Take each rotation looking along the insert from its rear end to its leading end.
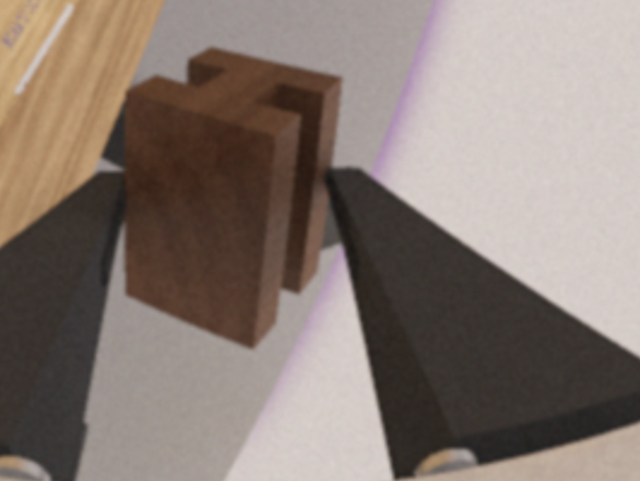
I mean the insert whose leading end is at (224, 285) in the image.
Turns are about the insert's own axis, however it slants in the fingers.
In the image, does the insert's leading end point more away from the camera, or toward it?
away

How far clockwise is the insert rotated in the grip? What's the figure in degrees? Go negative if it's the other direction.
30

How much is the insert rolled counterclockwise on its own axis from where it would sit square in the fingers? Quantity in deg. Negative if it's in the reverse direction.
-30
